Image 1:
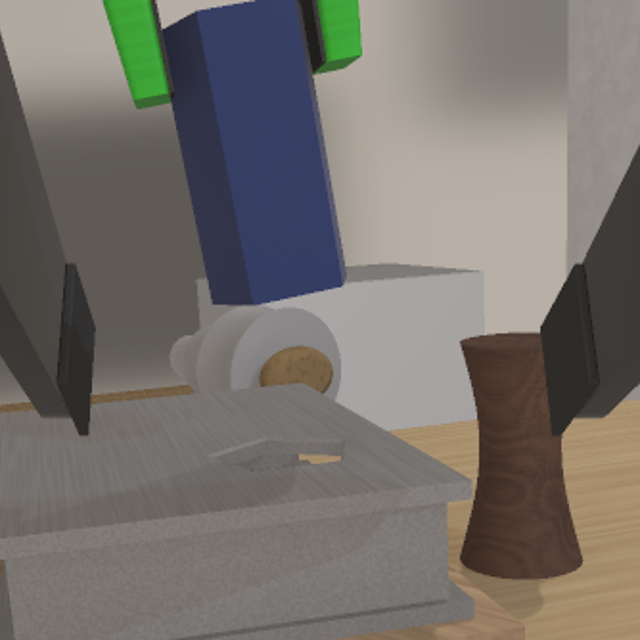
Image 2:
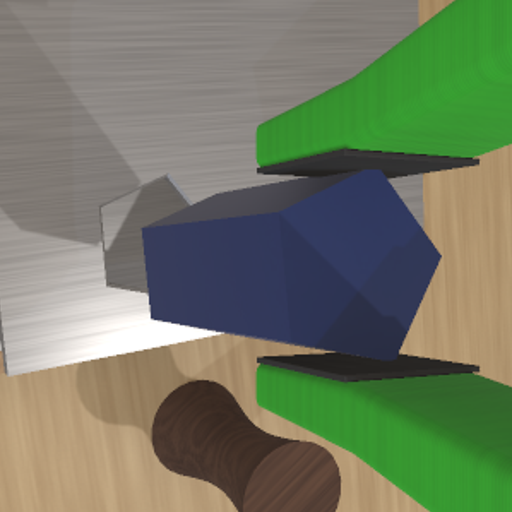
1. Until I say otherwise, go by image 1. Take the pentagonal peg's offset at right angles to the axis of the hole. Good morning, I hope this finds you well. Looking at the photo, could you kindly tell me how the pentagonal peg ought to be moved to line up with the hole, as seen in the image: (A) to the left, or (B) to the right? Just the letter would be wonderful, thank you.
A

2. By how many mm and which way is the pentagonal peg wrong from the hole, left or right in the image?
2 mm right

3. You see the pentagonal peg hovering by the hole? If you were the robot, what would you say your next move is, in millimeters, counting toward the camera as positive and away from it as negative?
-3 mm

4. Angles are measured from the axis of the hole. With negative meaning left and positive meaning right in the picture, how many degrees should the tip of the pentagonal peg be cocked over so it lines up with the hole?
-7°

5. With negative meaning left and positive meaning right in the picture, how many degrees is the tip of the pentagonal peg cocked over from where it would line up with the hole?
7°

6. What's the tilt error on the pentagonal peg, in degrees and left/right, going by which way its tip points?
7° right

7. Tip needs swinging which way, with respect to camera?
Toward the camera.

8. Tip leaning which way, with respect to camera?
Away from the camera.
